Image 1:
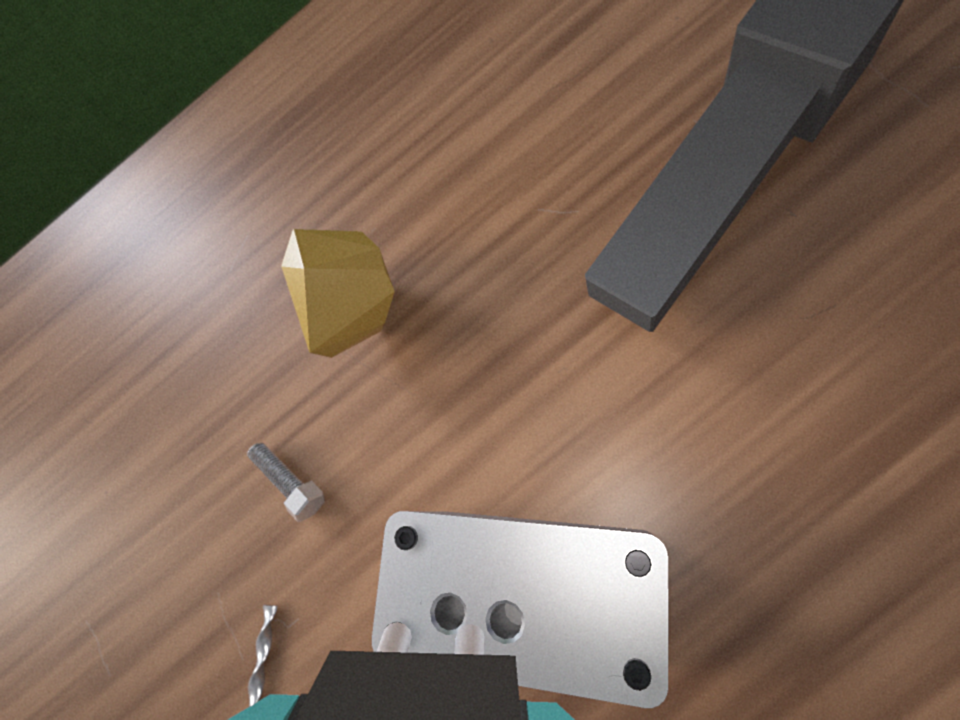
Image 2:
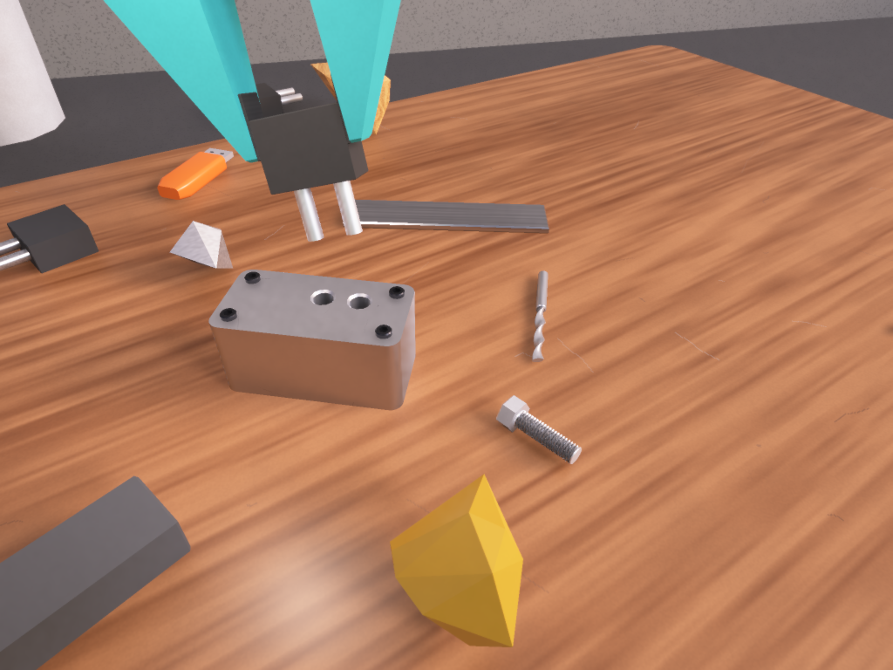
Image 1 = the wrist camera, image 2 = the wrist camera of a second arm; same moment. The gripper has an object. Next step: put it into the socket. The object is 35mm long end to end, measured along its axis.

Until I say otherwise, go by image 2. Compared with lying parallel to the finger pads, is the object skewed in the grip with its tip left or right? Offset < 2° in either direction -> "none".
none
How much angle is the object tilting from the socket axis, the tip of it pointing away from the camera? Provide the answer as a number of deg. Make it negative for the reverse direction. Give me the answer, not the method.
-20
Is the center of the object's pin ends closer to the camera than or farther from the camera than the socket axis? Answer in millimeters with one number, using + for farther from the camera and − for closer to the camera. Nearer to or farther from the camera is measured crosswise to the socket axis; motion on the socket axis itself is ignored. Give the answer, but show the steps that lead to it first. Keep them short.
Image 2: tip at [335, 235], socket at [341, 299]
Image 1: tip at [433, 637], socket at [476, 617]
Let g be the gap along the axis, d the offset away from image 2's camera, and s the offset to the right in image 2
s ≈ 0.4 mm
In image 2 it looks 18.5 mm out along the axis: 0.79 g + 0.61 d = 18.5
In image 1 it looks -1.3 mm across the axis (down is positive): 0.95 d - 0.33 s = -1.3
Solving: g = 24.4 mm, d = -1.2 mm
Final answer: -1.2
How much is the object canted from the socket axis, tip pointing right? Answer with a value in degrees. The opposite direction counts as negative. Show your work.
Tip at [335, 235]
30 mm back along its center line: [306, 129]
If it were straight, that would be at [323, 135]
The difference has a component of 16.4 px left
At about 3.83 px/mm, that's 16.4 / 3.83 = 4.3 mm
Its rear end leans asin(4.3 / 30) = 8° that way, so its tip points right
Final answer: 8
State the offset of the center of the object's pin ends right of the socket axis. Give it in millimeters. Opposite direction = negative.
0.4
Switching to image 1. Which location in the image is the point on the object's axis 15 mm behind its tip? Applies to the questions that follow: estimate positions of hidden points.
[422, 697]
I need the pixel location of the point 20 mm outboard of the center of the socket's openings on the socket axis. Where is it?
[445, 639]
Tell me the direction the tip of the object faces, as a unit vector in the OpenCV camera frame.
[0.02, -0.03, 1.00]
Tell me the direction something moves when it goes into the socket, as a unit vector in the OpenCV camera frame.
[0.25, 0.26, 0.93]
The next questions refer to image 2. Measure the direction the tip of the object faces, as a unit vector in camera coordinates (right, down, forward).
[0.19, 0.90, 0.39]
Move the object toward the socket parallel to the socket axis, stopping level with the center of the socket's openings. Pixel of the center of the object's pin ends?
[342, 301]
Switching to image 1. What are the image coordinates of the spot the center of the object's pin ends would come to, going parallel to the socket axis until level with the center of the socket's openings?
[472, 611]
